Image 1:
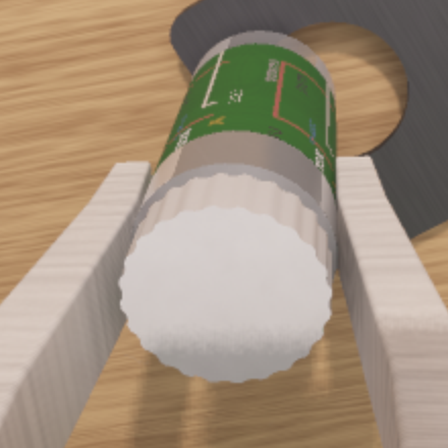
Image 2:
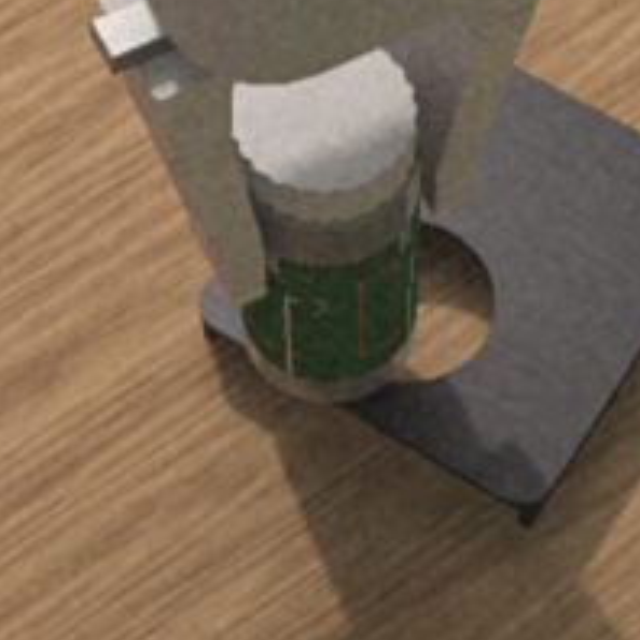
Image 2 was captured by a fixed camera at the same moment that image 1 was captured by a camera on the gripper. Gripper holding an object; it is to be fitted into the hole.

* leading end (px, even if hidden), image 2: (329, 326)
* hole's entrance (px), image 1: (332, 95)
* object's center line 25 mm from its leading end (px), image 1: (256, 136)
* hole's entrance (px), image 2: (403, 298)
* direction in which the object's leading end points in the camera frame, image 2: [0.05, 0.60, 0.80]
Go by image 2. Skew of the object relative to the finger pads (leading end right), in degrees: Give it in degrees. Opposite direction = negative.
1
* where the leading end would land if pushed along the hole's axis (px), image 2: (329, 331)
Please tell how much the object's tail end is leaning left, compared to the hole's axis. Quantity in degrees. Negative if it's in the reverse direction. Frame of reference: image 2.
1
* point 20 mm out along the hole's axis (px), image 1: (333, 124)
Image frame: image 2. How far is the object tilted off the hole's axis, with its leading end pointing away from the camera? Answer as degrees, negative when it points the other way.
1
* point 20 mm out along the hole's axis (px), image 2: (405, 255)
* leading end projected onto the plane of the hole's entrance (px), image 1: (263, 95)
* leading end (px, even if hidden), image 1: (263, 98)
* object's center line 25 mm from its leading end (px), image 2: (327, 274)
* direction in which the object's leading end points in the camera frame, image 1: [0.00, -0.44, 0.90]
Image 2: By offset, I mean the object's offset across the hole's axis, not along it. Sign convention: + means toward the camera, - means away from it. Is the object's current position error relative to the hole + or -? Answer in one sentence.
The error is +.
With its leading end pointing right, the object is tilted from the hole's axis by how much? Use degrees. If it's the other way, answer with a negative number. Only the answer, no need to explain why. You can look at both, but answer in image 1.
1
